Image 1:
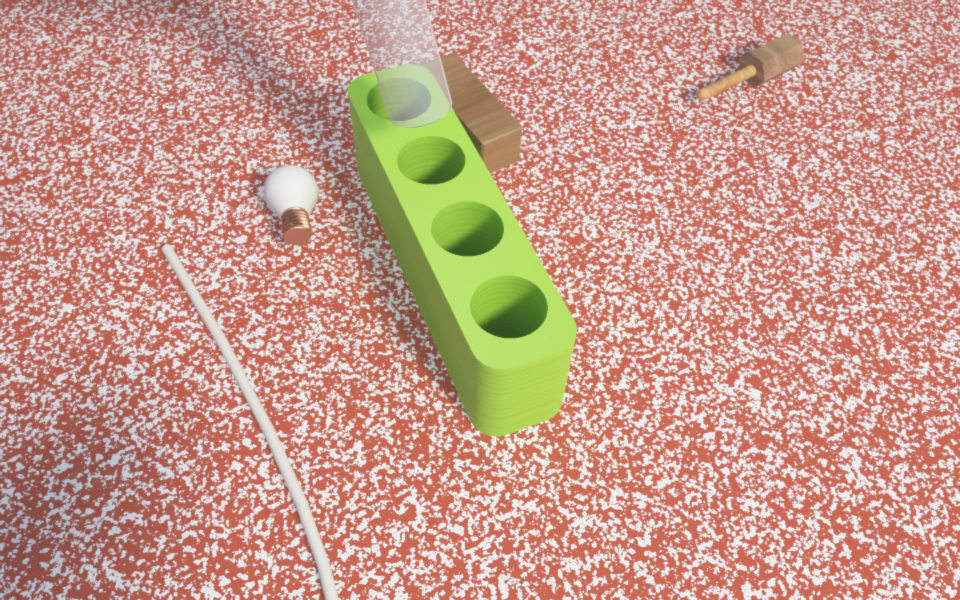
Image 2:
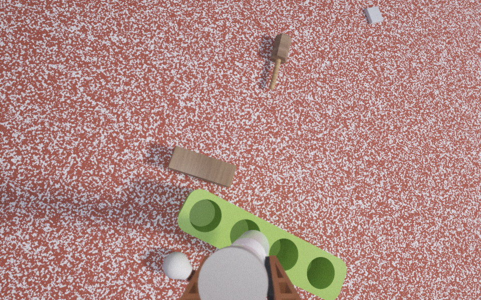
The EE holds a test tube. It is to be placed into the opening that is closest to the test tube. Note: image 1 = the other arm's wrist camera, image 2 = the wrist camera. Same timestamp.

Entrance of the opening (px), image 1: [431, 159]
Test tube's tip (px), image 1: [421, 112]
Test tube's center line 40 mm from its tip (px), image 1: [391, 8]
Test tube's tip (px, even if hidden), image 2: [253, 246]
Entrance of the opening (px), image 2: [245, 235]
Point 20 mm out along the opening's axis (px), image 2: [251, 238]
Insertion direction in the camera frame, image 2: [-0.21, 0.16, 0.96]
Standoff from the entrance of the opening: 0.027 m
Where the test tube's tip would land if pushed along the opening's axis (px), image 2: [245, 240]
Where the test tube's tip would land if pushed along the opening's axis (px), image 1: [423, 165]
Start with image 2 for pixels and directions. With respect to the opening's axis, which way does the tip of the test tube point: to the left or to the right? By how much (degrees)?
Right, 19.7°
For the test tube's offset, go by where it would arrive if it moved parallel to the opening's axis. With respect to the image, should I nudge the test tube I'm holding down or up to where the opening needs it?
up
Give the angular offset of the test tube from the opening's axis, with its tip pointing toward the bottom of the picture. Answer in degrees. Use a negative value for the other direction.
1.4
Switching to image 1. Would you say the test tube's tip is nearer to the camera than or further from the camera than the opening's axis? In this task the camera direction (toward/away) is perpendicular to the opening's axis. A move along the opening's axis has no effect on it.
Nearer
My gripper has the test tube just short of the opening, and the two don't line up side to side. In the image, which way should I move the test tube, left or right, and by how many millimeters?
Right, 3 mm
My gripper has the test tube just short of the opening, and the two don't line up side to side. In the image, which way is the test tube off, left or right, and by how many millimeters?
Left, 3 mm
